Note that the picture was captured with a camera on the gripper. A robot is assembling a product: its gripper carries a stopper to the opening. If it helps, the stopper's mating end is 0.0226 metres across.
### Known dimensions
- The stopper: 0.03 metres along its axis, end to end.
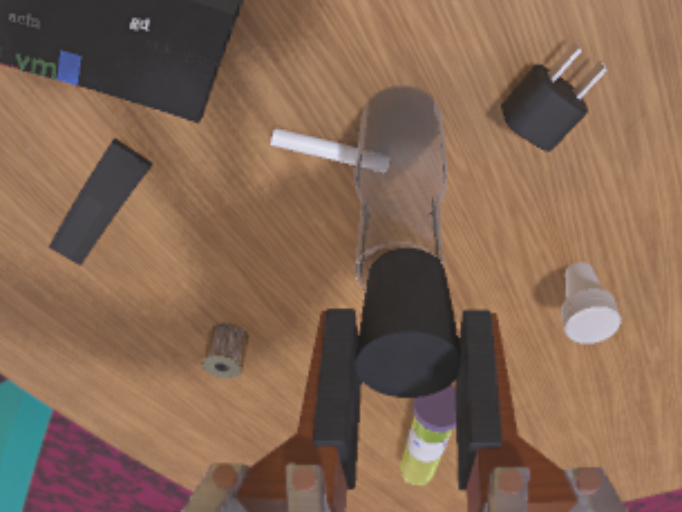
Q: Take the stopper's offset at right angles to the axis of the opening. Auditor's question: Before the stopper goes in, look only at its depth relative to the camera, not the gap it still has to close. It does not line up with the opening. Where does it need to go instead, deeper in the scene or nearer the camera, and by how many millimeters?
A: Deeper in the scene, 10.7 mm

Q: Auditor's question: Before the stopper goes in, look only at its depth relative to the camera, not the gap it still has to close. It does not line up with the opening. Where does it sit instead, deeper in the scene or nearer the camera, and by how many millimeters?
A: Nearer the camera, 10.7 mm

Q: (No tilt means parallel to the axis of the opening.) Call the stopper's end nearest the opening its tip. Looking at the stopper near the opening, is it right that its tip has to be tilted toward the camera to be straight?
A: Yes

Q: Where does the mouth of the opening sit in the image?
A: (399, 274)

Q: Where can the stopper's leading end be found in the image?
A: (407, 277)

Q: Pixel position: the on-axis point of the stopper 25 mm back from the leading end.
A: (408, 351)

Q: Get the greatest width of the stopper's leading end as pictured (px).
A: 77 px

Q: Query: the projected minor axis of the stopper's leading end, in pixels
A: 57 px

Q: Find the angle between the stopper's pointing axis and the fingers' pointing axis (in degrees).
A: 6°

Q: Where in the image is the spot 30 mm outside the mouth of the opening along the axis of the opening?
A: (398, 359)

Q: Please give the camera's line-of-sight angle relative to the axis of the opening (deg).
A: 46°

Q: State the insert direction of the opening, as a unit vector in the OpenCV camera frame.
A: [0.01, -0.81, 0.59]

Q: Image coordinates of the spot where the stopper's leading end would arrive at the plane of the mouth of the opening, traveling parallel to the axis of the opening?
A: (407, 247)
